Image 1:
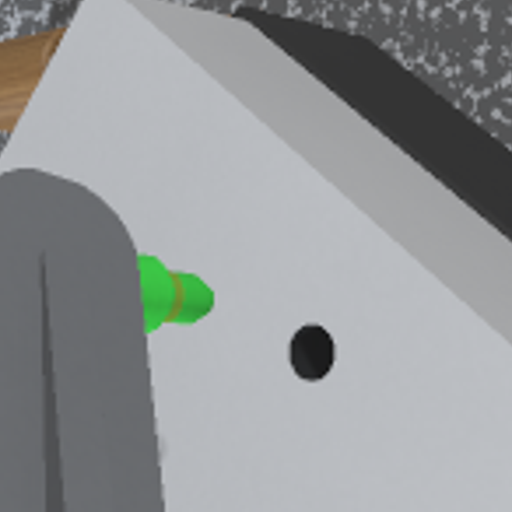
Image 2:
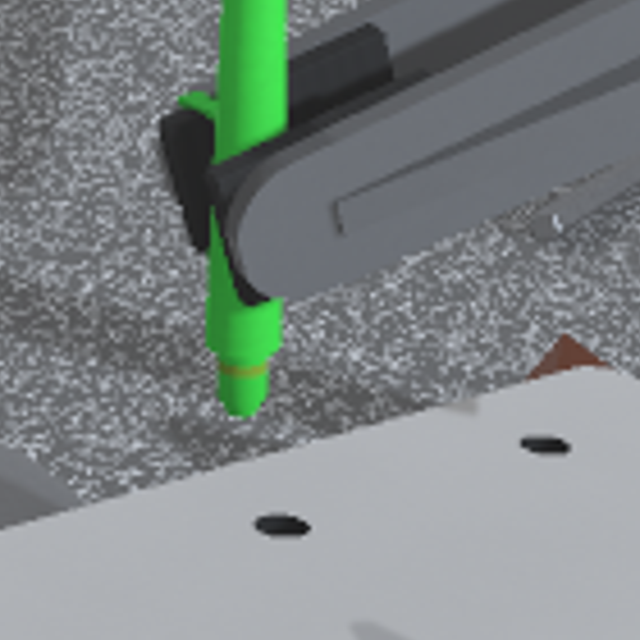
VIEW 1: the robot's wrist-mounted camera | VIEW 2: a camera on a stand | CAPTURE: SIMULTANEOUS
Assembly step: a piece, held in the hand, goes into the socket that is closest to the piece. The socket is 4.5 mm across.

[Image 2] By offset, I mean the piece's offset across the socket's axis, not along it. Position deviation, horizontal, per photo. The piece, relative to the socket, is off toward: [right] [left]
Left

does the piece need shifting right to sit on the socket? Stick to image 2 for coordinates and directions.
yes

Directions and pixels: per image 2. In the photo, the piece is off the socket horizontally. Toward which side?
The left side

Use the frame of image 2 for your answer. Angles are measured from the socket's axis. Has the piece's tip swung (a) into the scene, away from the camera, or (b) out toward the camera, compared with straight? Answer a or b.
a

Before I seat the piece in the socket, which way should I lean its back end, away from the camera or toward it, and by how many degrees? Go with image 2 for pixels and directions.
Away from the camera, by 6.1 degrees.

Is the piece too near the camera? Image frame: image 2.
Yes

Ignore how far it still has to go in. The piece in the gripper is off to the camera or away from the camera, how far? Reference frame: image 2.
To the camera, 2 mm.

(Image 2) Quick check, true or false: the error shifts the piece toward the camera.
True

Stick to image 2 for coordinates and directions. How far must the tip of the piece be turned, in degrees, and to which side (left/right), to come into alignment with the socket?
2.4 degrees, left

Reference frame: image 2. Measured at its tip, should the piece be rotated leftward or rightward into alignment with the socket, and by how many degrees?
Leftward, 2.4°
